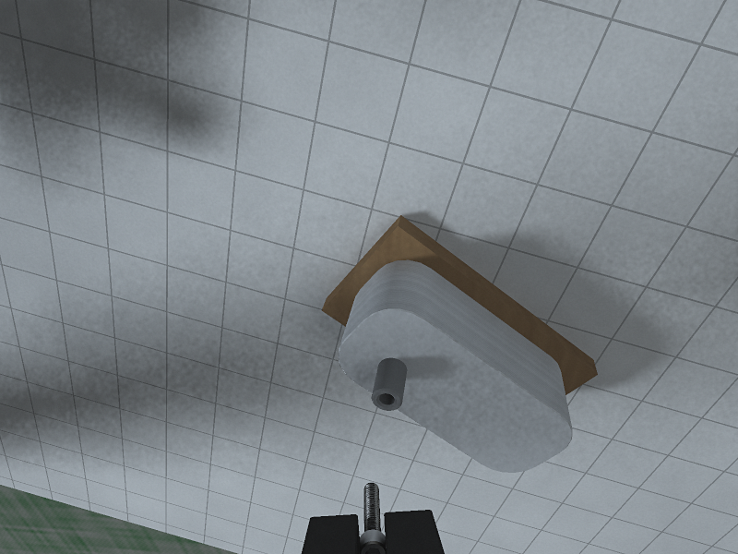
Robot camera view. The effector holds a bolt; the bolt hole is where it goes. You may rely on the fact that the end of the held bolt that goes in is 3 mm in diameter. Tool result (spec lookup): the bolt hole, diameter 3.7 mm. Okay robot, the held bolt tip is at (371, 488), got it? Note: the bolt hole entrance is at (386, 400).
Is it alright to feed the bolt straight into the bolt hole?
No. Tilt the bolt's back end 8° to the left and 20° further from the camera, pivoting on its tip. Then slide it straight in.
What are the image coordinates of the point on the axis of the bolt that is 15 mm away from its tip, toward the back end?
(372, 545)
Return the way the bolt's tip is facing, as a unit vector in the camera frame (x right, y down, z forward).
[-0.01, -0.26, 0.97]
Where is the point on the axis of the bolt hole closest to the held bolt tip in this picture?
(370, 486)
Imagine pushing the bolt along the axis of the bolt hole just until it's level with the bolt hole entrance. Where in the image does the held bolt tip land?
(387, 402)
